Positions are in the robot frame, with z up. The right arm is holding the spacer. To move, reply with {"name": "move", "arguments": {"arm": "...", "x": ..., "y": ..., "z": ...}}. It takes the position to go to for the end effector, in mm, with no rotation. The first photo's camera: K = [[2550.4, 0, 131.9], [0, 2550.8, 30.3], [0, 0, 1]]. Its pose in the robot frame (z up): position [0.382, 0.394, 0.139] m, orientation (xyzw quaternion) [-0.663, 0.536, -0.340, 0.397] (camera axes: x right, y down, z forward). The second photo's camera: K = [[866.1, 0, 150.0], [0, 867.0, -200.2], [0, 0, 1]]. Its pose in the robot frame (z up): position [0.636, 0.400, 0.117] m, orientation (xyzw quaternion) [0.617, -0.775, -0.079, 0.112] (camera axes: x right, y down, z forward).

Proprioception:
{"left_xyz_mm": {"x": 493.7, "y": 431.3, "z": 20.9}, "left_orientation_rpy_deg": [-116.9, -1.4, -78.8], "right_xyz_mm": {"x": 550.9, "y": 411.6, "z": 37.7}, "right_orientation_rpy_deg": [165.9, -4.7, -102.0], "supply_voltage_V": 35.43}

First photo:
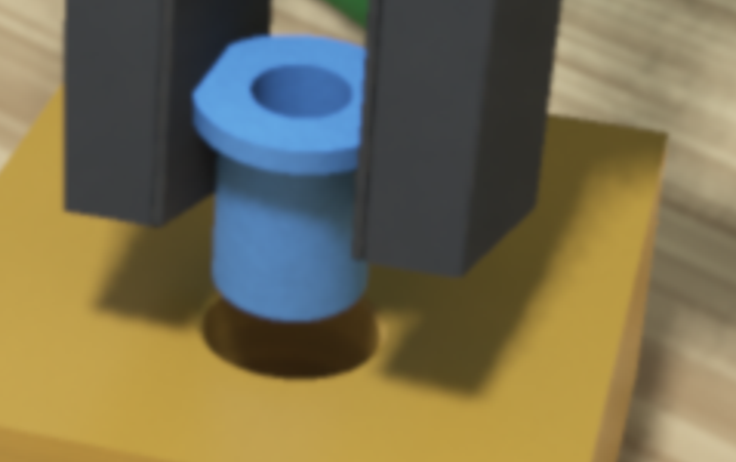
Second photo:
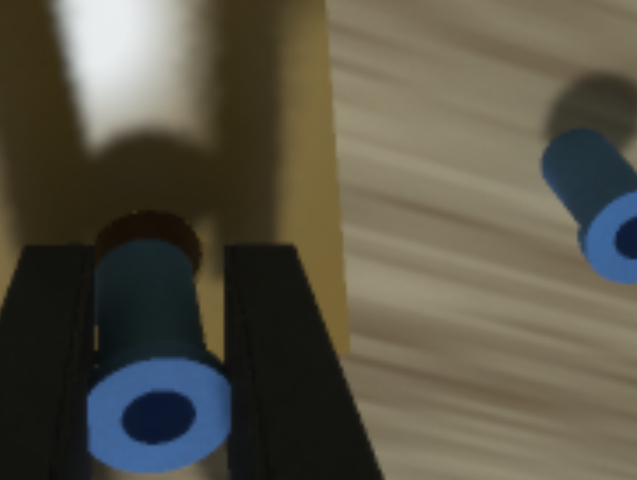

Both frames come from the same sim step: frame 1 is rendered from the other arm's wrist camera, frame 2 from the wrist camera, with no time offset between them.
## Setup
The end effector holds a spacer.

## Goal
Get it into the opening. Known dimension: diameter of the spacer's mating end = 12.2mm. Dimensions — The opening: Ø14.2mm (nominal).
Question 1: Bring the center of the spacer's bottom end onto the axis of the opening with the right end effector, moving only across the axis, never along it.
{"name": "move", "arguments": {"arm": "right", "x": 549.6, "y": 411.1, "z": 37.7}}
